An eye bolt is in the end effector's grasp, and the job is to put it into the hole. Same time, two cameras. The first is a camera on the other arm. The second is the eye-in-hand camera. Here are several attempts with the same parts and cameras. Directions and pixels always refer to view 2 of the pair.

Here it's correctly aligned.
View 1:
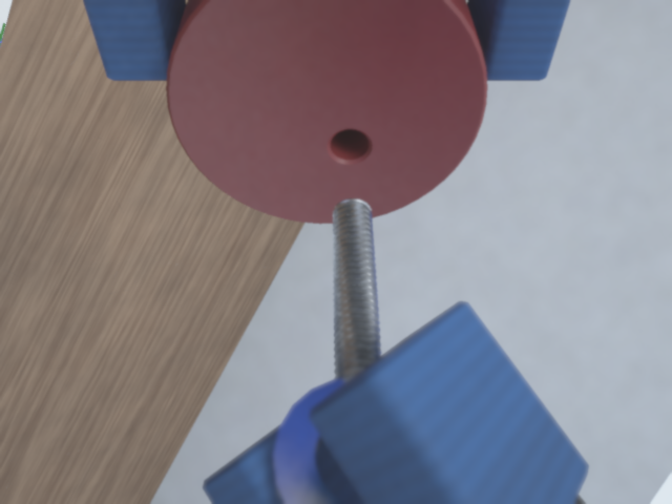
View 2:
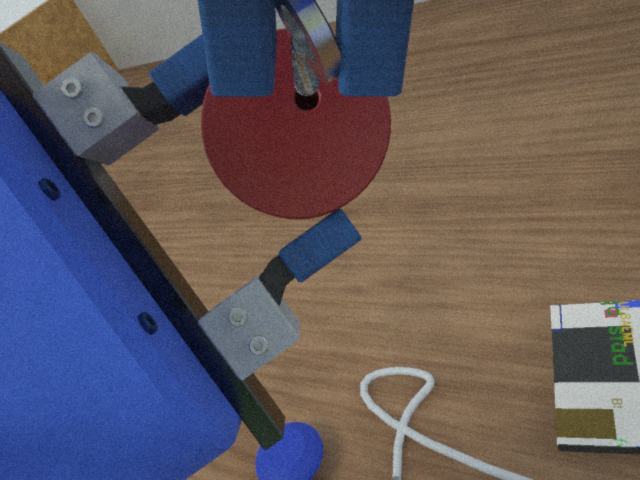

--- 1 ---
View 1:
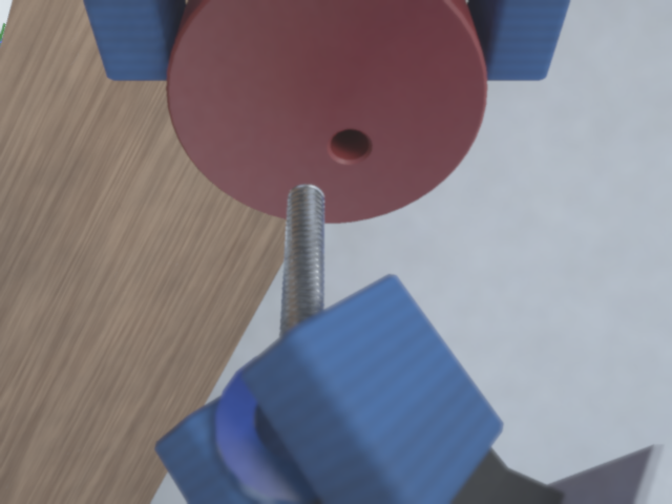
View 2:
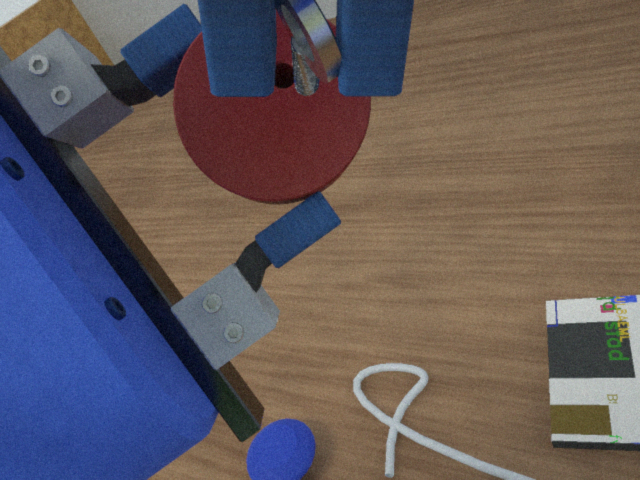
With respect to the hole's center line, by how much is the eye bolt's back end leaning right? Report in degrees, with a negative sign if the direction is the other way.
0.0

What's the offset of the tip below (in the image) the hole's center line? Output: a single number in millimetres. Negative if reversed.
3.7

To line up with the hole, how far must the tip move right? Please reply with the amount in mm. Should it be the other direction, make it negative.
-5.1
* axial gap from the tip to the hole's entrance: 8.0 mm

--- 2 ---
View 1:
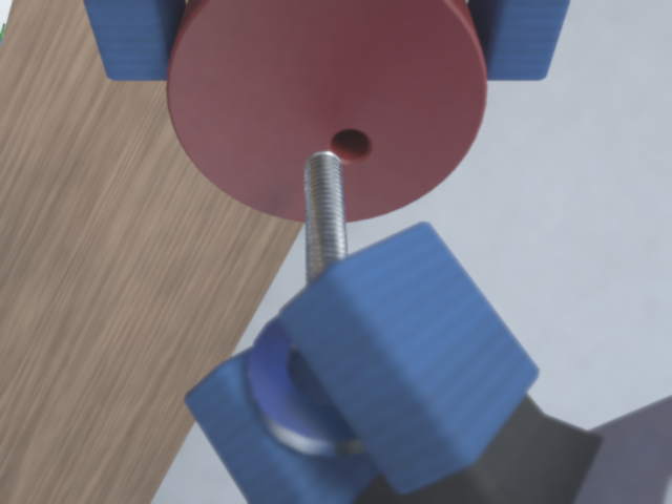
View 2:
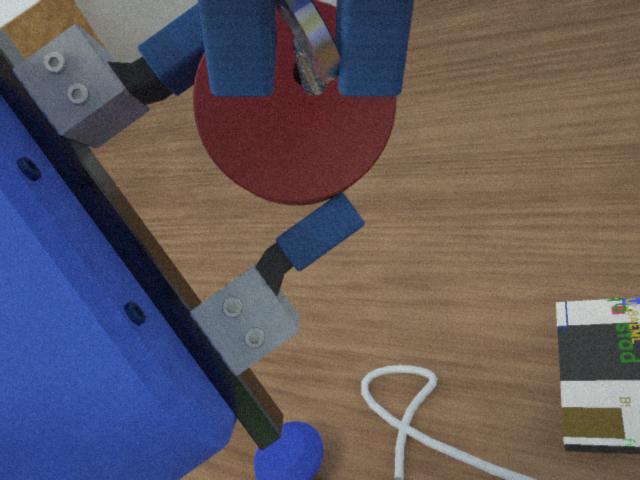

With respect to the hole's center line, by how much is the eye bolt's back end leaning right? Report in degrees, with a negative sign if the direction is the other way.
-2.8

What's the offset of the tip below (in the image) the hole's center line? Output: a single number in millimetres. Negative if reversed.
3.3

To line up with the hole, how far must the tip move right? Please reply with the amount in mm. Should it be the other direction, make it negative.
-1.7
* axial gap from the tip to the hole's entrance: 4.5 mm
